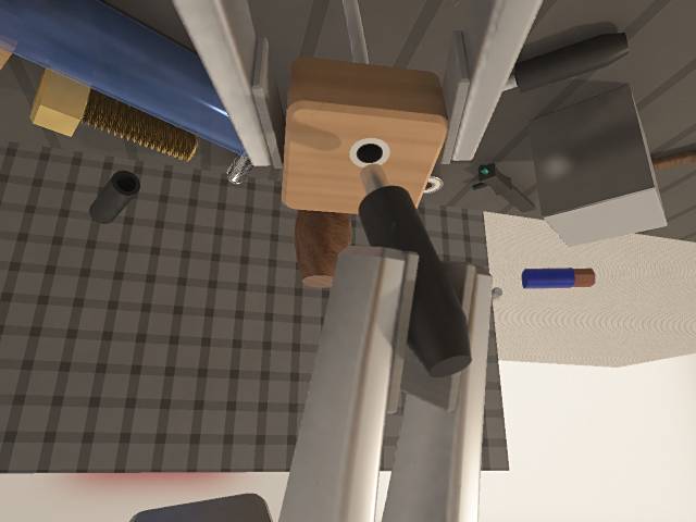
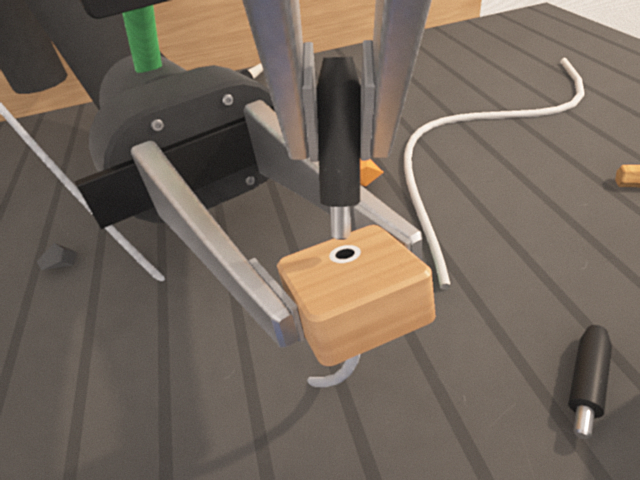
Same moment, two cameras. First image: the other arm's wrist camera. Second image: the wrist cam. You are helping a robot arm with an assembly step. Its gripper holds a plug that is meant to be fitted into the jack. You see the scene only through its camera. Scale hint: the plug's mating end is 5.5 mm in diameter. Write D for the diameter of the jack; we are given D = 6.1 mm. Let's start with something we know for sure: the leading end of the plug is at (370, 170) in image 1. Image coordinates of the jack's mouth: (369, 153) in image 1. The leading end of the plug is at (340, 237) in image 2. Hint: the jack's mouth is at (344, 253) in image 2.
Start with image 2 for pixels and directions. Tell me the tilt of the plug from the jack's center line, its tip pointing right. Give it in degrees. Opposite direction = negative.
-10
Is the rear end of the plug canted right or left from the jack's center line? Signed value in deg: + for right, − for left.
10
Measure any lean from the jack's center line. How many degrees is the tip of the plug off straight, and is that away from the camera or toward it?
8°, toward the camera
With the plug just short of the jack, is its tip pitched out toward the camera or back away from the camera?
Out toward the camera
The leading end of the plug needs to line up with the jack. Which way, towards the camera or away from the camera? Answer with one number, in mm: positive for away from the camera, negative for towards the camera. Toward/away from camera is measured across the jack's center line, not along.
0.0
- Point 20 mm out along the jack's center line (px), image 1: (374, 221)
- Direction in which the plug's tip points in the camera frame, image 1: [-0.24, -0.77, 0.59]
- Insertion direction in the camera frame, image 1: [-0.03, -0.83, 0.56]
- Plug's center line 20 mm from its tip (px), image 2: (339, 169)
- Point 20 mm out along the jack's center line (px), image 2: (332, 192)
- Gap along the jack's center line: 5.7 mm
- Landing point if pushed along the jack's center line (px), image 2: (344, 254)
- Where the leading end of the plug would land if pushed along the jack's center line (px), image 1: (368, 153)
